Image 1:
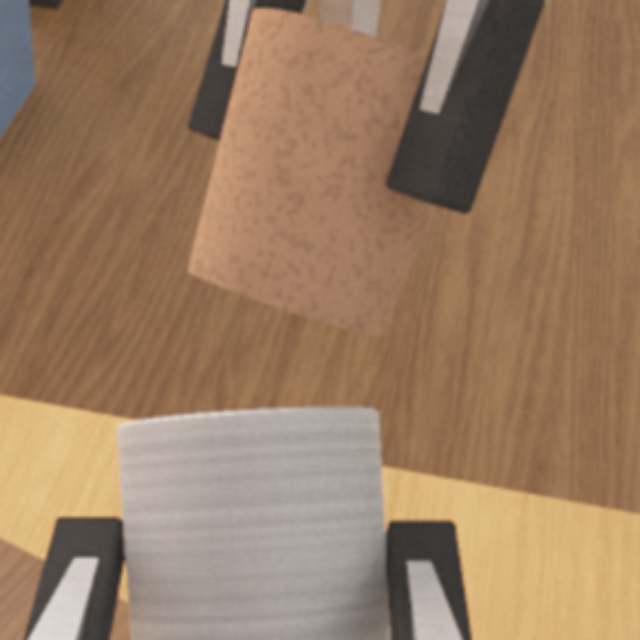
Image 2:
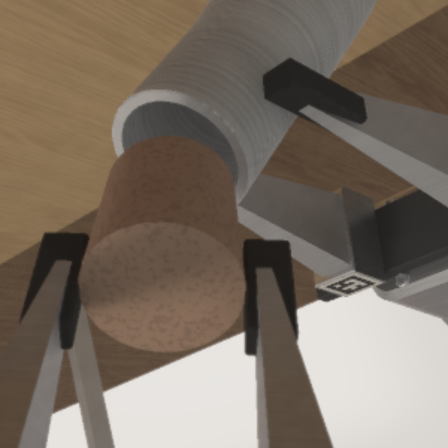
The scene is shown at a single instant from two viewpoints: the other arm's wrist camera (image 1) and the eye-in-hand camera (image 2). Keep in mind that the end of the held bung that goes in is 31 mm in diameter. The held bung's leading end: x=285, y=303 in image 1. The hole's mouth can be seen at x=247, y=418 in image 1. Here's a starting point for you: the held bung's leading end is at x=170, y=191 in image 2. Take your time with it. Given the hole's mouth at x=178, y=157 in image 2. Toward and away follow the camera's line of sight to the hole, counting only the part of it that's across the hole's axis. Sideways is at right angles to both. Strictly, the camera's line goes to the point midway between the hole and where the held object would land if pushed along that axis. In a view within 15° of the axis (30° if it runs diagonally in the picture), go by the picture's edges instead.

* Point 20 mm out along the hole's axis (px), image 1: x=238, y=279
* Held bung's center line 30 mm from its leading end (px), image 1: x=354, y=92
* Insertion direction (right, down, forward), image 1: [0.06, 1.00, 0.03]
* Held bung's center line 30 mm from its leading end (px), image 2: x=163, y=273
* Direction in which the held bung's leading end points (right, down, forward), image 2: [0.04, -0.59, 0.81]
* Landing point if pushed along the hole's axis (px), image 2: x=200, y=152
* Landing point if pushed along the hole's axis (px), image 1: x=292, y=415

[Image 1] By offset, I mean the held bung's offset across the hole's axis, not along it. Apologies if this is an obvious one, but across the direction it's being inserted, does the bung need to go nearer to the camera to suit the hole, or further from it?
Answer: further

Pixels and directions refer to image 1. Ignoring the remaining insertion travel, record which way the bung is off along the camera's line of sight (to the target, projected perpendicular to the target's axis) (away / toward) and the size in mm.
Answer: Toward, 1.9 mm

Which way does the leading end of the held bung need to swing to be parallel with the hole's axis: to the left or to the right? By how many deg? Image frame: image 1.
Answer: Right, 22°

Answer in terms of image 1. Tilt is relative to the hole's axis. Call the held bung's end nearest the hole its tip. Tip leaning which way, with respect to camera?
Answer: Away from the camera.

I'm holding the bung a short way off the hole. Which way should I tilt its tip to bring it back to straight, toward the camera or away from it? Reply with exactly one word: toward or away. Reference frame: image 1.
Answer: toward

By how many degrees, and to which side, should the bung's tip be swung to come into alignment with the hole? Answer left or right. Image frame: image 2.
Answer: 17 degrees, right

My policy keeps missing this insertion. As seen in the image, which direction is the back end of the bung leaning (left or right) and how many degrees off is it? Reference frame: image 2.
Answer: Right, 17 degrees
